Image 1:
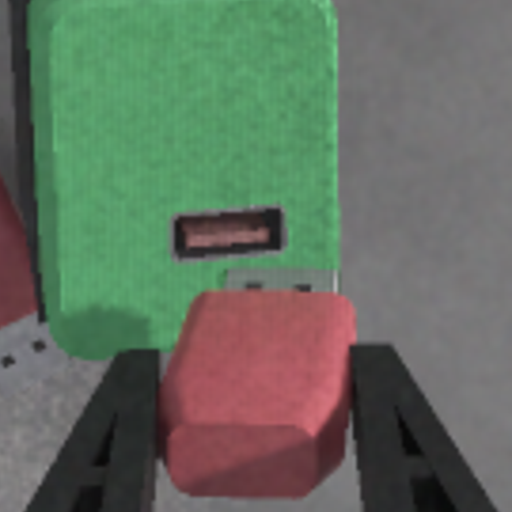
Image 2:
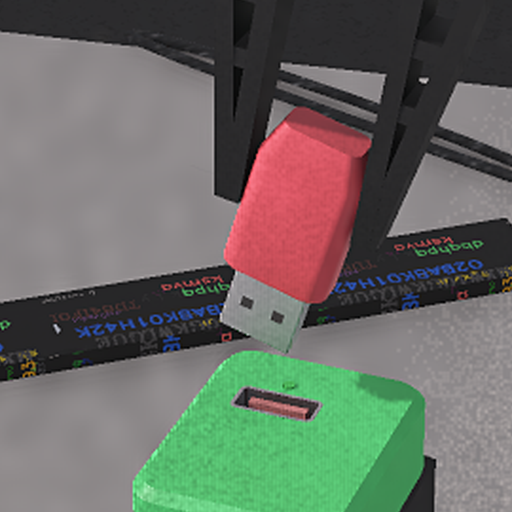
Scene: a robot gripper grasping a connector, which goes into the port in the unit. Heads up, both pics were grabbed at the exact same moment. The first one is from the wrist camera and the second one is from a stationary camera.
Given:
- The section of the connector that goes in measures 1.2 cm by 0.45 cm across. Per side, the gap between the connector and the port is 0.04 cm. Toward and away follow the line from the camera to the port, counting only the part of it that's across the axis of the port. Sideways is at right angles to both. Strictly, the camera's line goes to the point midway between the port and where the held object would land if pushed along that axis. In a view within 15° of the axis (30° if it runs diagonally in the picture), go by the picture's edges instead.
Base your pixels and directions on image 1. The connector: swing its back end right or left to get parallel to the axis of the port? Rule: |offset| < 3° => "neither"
right
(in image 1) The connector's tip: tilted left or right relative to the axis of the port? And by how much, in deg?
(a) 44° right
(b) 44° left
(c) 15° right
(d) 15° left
c
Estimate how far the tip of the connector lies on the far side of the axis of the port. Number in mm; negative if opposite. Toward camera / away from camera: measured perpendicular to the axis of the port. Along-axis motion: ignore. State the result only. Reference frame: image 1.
3.9
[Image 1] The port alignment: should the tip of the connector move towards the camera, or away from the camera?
towards
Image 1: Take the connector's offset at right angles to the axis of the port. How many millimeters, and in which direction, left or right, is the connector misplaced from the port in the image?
2.8 mm, right
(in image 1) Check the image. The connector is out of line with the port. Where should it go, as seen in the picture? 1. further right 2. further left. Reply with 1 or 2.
2
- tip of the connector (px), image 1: (283, 285)
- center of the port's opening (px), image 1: (228, 233)
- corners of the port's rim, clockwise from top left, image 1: (173, 217), (281, 207), (282, 249), (175, 259)
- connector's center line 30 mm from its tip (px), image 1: (253, 413)
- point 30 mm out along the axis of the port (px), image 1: (279, 339)
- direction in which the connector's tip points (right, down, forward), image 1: [0.07, -0.24, 0.97]
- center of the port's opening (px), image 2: (276, 404)
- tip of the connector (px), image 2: (257, 331)
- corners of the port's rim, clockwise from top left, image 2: (245, 387), (320, 403), (308, 420), (232, 404)
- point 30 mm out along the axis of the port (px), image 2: (277, 237)
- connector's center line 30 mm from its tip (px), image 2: (311, 179)
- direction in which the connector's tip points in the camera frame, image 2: [-0.28, 0.83, 0.49]
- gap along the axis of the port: 11.0 mm
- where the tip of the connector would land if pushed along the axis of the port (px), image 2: (257, 390)
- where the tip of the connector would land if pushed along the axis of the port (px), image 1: (264, 250)
